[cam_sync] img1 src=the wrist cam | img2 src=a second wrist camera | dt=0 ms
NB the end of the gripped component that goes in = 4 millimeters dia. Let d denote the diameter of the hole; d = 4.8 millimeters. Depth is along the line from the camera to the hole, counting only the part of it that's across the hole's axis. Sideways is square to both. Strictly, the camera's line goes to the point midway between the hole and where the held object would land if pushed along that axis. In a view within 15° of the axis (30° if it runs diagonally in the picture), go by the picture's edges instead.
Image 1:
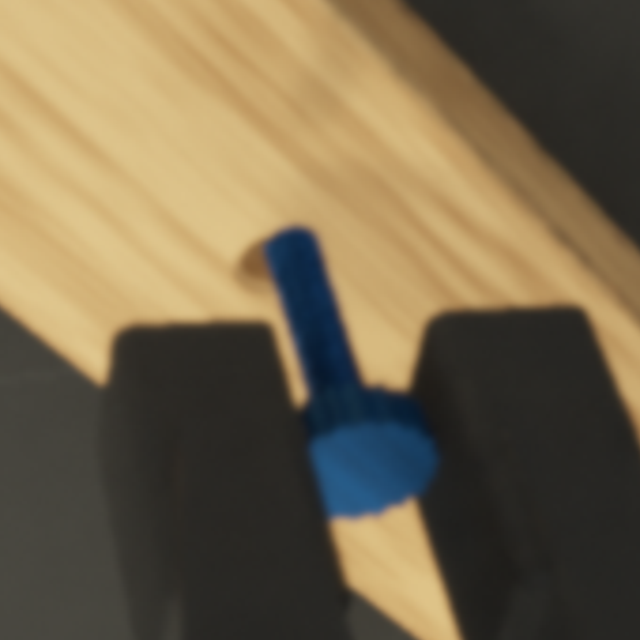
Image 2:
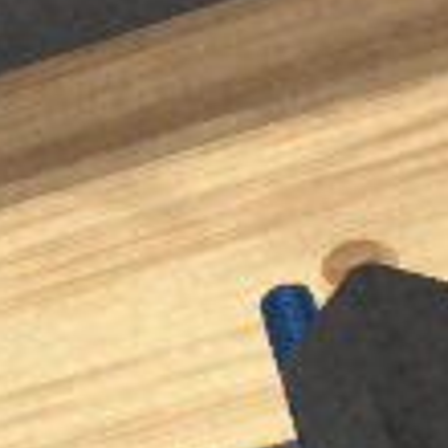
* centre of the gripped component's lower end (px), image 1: (291, 243)
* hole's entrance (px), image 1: (275, 264)
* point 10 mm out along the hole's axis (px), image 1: (305, 364)
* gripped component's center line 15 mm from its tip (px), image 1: (339, 403)
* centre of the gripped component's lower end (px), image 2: (286, 300)
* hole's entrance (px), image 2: (355, 269)
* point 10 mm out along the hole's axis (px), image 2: (388, 366)
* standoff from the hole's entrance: 4.6 mm
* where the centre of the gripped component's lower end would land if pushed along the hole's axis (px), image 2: (272, 257)
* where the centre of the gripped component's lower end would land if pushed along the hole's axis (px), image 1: (277, 198)
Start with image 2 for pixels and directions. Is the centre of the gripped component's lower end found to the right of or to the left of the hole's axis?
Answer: left
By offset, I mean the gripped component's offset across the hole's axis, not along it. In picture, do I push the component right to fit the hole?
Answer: Yes
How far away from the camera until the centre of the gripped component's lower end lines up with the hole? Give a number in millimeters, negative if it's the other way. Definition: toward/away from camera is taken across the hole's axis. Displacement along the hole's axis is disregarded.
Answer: 3.8
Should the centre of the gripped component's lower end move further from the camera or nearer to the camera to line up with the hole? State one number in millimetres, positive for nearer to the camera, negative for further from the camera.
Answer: -3.8
